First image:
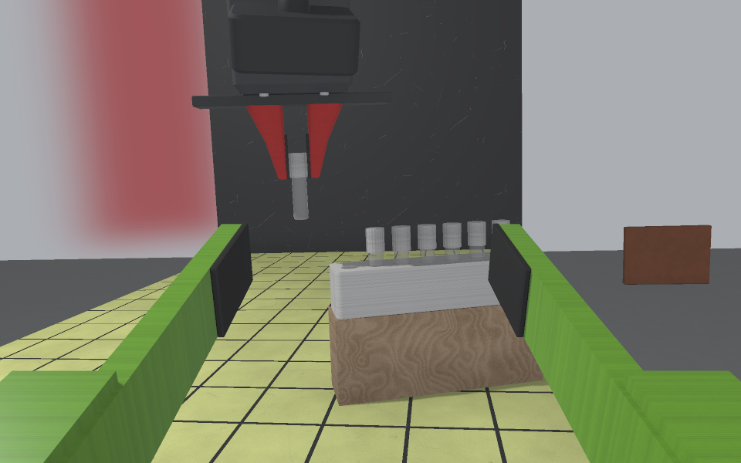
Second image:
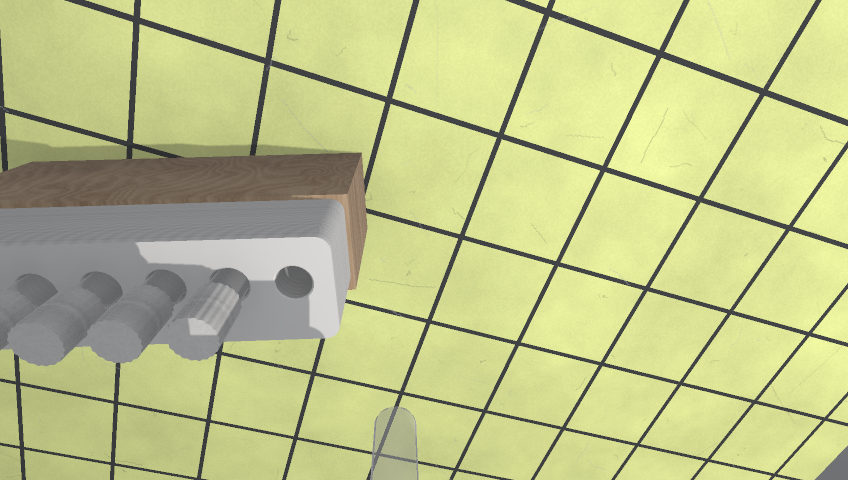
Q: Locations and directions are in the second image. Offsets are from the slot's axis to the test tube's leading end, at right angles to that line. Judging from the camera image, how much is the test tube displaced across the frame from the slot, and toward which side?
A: 30.0 mm toward the right

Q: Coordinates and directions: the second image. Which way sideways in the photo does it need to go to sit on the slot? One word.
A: left

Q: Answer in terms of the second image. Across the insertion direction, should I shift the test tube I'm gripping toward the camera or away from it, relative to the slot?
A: I should shift it toward the camera.

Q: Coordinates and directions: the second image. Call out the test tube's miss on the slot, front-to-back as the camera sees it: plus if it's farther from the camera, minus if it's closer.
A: +11.8 mm

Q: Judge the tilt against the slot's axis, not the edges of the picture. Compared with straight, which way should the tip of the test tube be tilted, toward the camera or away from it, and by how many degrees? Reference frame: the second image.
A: Toward the camera, 3.5°

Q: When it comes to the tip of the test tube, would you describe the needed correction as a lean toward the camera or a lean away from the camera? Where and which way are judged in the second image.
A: Toward
